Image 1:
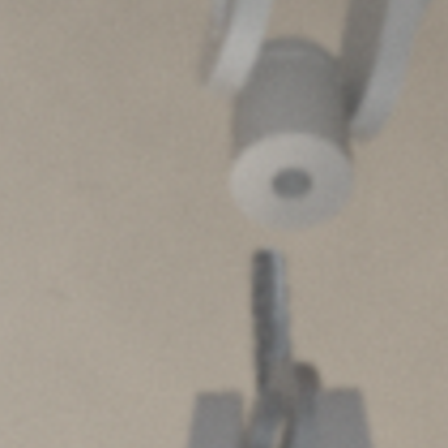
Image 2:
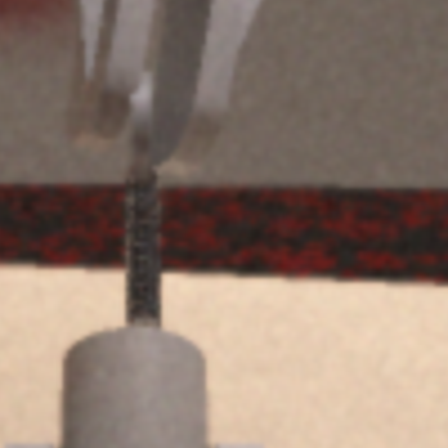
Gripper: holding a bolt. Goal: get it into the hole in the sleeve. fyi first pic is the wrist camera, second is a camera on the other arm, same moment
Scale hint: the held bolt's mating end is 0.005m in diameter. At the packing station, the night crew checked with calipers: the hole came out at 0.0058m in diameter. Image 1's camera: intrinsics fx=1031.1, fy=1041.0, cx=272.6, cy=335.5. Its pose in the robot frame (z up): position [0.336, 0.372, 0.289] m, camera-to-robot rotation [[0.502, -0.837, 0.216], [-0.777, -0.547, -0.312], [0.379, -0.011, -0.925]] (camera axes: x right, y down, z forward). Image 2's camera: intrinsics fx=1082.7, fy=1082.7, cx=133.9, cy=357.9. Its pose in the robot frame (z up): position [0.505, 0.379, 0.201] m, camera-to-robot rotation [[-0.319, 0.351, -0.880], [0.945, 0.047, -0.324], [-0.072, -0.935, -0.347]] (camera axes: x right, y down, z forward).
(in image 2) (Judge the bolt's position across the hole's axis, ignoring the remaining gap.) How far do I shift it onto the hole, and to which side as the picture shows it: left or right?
1.2 mm to the left
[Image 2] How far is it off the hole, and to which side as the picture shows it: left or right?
1.2 mm to the right
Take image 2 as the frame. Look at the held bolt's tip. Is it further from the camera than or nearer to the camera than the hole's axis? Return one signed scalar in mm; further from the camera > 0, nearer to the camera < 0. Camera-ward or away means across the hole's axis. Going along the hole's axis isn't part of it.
6.4
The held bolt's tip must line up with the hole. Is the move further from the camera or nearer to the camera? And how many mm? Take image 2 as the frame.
Nearer, 6.4 mm
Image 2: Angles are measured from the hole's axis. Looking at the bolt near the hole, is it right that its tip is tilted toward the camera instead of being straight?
No
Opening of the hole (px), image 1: (291, 183)
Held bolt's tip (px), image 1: (267, 260)
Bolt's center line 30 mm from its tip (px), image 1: (277, 424)
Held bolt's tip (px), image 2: (143, 328)
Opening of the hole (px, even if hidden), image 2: (134, 366)
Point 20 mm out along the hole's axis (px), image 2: (134, 238)
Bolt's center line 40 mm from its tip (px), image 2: (140, 97)
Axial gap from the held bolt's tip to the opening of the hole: 9.9 mm
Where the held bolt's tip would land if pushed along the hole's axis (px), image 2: (143, 392)
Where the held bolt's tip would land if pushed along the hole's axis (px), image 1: (267, 212)
